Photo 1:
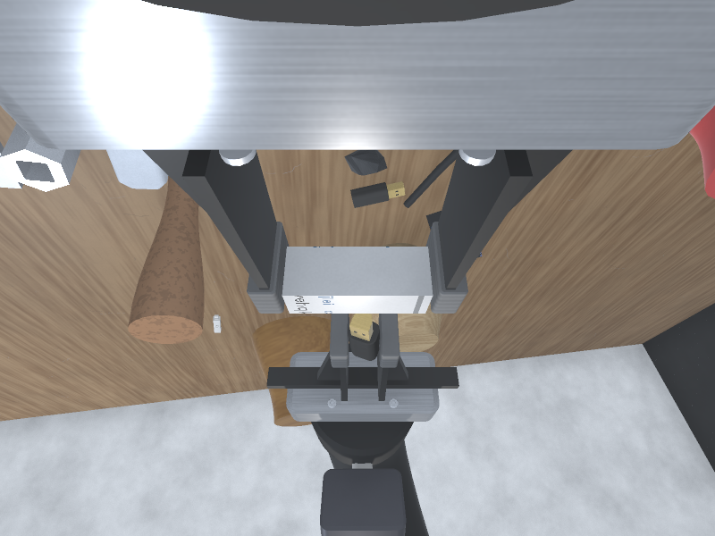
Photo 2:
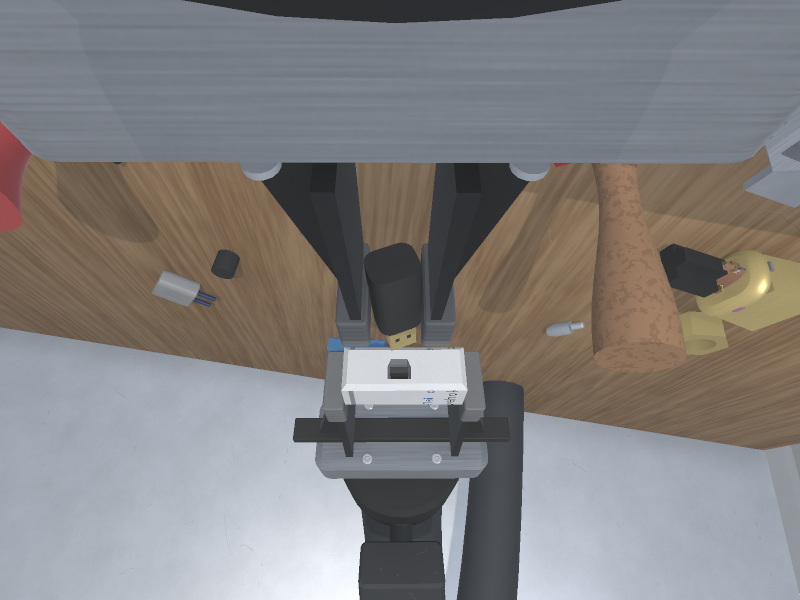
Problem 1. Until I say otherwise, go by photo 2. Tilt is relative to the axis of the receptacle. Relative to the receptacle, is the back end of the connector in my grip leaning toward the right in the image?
No
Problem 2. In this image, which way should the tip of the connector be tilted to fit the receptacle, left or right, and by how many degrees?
Left, 3.2 degrees
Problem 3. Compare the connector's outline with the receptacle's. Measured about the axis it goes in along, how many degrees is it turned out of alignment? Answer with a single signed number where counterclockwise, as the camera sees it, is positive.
+20.3 degrees
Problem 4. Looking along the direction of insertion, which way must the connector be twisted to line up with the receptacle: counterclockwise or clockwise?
clockwise
